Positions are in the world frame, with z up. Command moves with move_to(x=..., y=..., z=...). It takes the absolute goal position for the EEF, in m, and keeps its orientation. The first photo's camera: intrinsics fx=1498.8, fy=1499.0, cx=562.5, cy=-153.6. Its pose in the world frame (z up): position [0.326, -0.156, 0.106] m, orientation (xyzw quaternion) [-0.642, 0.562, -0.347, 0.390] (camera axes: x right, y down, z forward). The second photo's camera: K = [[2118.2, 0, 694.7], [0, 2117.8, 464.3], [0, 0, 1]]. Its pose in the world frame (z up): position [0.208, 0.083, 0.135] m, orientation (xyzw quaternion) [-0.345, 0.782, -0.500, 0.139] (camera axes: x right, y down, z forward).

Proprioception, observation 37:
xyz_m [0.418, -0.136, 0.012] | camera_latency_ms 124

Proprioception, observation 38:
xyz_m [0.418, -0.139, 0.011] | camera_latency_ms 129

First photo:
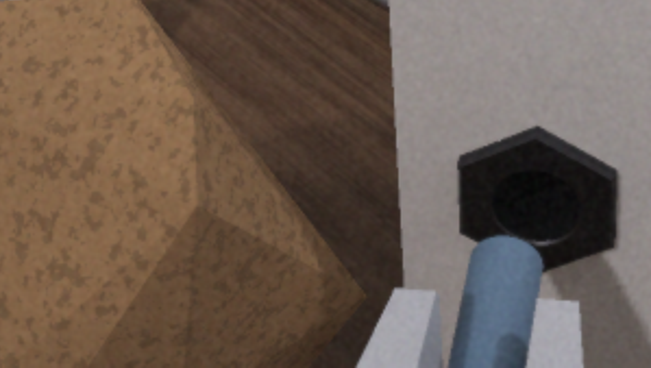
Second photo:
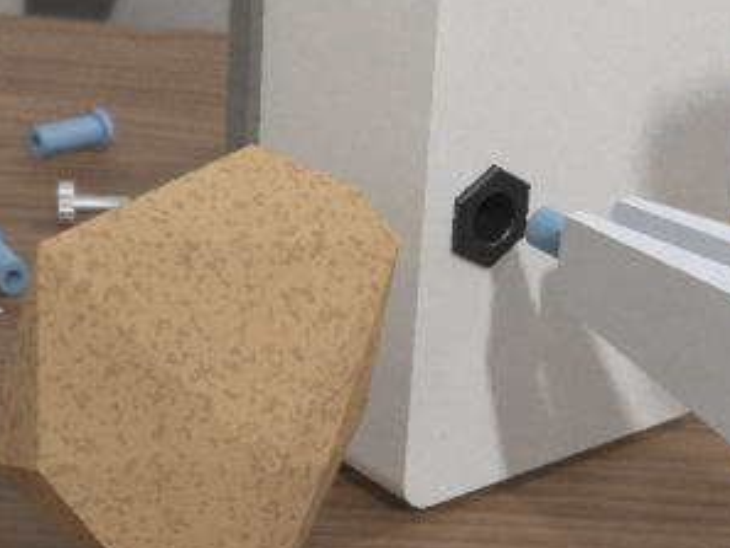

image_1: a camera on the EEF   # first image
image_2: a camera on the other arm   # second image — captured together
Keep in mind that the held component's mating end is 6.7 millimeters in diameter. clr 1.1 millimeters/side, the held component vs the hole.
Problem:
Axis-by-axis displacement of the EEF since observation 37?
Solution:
[0.000, -0.003, -0.001]

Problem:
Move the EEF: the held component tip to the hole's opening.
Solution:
move_to(x=0.429, y=-0.140, z=0.008)
